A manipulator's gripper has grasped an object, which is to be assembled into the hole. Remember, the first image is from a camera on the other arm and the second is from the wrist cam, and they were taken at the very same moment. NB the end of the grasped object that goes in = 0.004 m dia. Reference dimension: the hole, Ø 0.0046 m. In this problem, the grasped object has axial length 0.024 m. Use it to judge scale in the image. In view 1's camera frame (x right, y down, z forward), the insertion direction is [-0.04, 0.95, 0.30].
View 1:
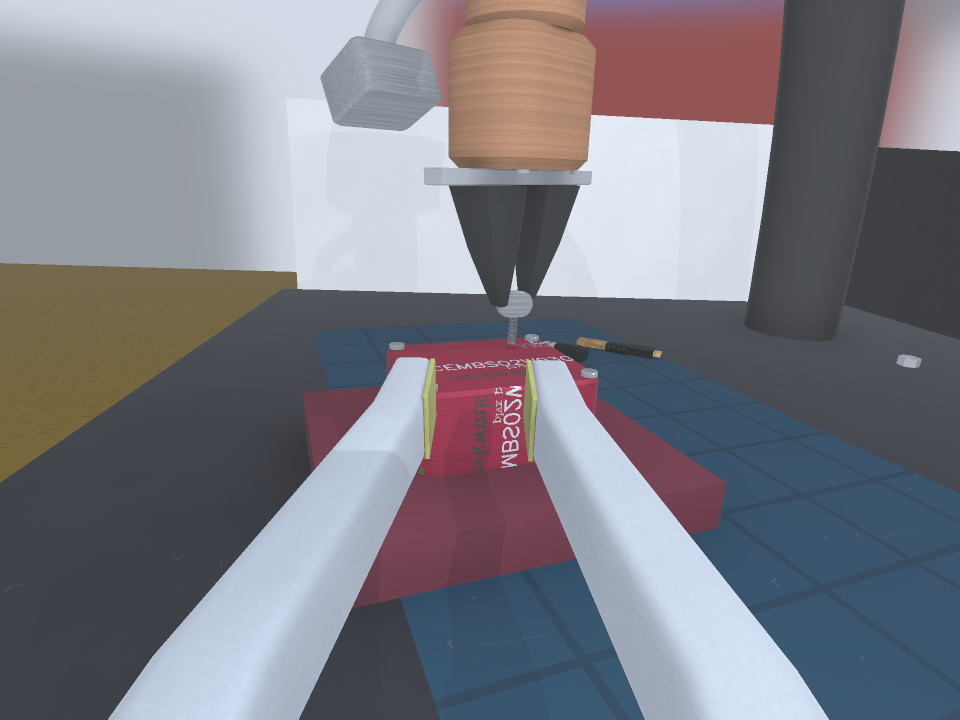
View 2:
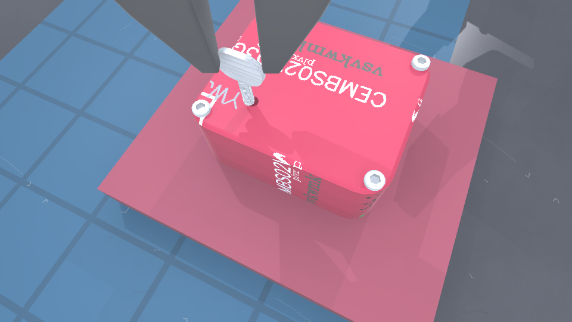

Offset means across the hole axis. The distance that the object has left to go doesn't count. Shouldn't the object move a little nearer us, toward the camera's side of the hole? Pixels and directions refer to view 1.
Yes
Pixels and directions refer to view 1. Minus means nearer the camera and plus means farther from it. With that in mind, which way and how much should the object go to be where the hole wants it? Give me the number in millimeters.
-1.4 mm
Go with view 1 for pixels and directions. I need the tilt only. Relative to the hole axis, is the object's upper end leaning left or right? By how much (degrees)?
1° right
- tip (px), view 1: (511, 343)
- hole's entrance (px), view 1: (512, 347)
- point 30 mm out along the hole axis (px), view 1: (516, 281)
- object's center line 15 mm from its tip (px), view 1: (514, 310)
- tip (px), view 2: (249, 101)
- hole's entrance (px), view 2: (252, 101)
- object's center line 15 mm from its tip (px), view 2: (241, 73)
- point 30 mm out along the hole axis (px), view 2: (239, 38)
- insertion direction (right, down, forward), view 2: [0.03, 0.42, 0.91]
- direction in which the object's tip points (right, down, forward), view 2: [0.06, 0.42, 0.91]
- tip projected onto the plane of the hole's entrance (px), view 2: (249, 104)
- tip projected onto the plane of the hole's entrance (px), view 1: (511, 347)
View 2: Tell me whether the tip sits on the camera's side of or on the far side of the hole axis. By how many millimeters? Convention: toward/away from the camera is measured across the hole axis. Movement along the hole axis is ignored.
1.0 mm to the camera's side
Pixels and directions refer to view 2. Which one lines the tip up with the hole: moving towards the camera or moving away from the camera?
away
